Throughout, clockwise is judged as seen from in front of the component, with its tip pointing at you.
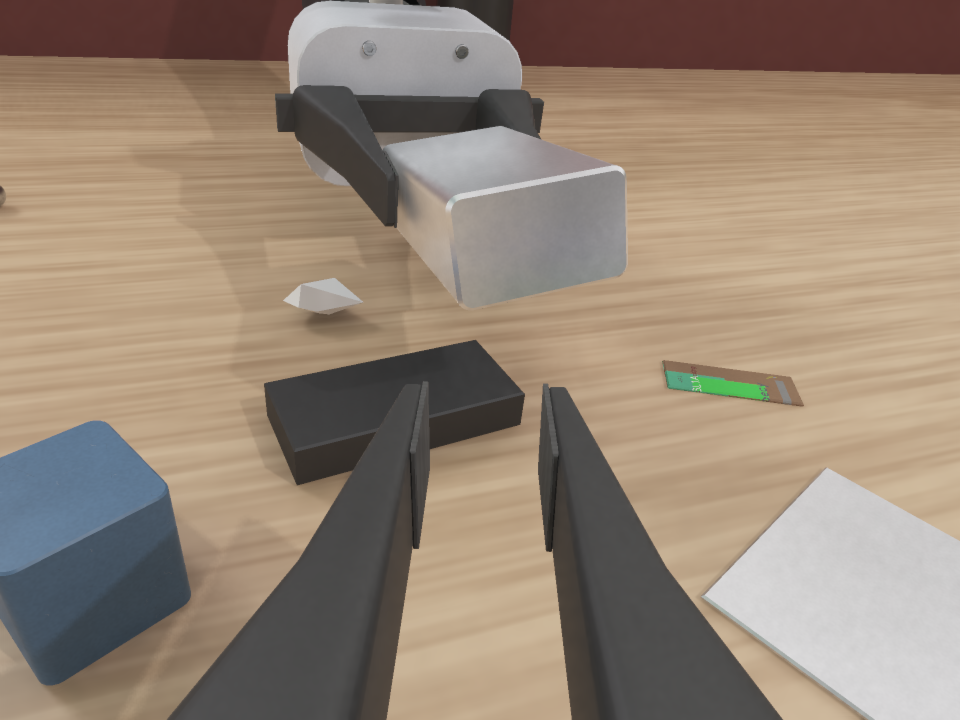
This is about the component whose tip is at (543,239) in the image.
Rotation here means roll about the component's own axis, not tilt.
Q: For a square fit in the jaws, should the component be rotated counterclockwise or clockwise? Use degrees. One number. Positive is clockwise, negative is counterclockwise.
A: 8.8
